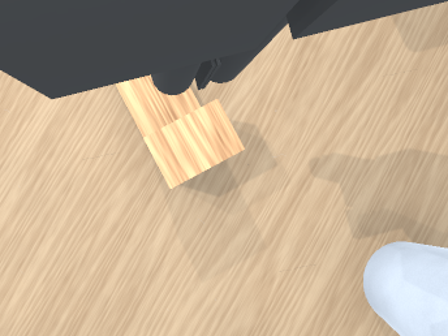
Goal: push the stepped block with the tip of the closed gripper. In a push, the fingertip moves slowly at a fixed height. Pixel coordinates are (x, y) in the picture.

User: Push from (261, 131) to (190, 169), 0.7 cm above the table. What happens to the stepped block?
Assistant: It slides, and turns clockwise by about 50° (seen from above).
